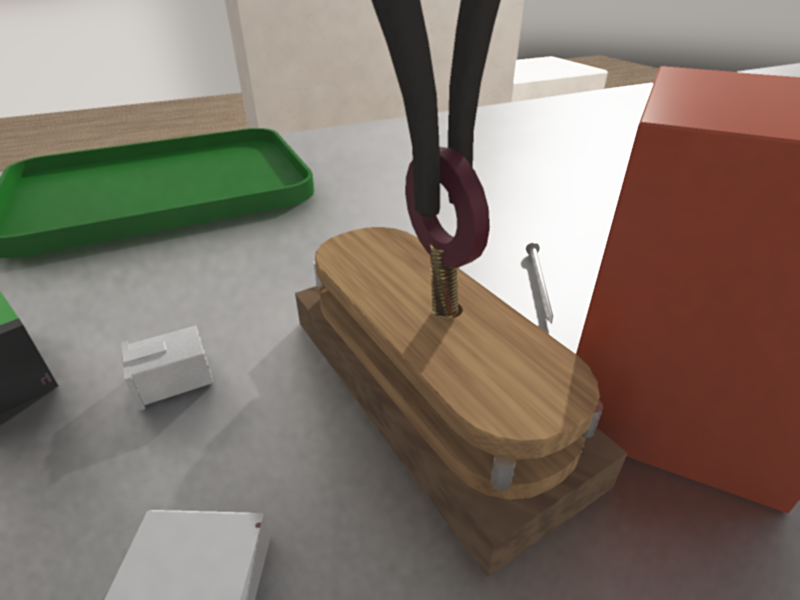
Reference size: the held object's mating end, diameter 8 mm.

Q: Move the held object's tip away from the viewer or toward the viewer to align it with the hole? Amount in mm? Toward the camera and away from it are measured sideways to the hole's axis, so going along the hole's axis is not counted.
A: 2 mm away
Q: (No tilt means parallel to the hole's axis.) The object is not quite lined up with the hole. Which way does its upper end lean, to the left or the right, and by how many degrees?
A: To the left, 3°
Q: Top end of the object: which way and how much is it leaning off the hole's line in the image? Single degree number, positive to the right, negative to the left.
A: -3°
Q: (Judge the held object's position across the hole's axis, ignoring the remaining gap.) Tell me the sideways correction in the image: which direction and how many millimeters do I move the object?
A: Right, 1 mm
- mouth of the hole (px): (448, 309)
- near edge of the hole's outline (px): (447, 318)
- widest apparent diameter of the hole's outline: 30 px
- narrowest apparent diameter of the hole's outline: 18 px
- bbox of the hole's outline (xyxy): [433, 300, 462, 318]
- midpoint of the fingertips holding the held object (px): (444, 207)
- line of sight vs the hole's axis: 53°
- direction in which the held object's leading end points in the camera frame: [0.06, 0.81, 0.58]
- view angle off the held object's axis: 53°
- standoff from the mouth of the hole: 1 mm
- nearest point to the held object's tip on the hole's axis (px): (448, 306)
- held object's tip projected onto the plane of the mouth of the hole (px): (444, 313)
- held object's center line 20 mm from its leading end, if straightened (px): (448, 253)
